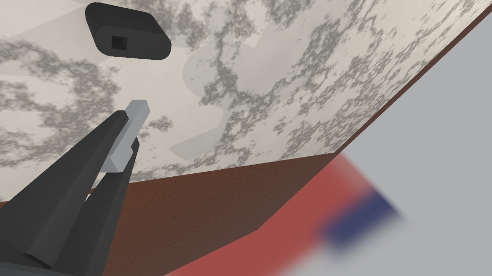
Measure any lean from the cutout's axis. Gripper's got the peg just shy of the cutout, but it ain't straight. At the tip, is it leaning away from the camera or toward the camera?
Away
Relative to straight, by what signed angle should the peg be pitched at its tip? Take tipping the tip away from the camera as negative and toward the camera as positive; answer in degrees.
+15°
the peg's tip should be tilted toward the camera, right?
yes
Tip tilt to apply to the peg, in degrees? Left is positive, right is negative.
+31°
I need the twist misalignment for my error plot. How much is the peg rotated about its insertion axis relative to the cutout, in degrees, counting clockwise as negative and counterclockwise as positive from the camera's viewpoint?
22°
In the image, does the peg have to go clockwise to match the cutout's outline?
Yes.
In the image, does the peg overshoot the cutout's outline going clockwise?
No.
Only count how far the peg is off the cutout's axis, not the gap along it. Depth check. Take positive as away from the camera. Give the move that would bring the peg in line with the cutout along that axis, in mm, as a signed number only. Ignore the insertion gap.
-14.7
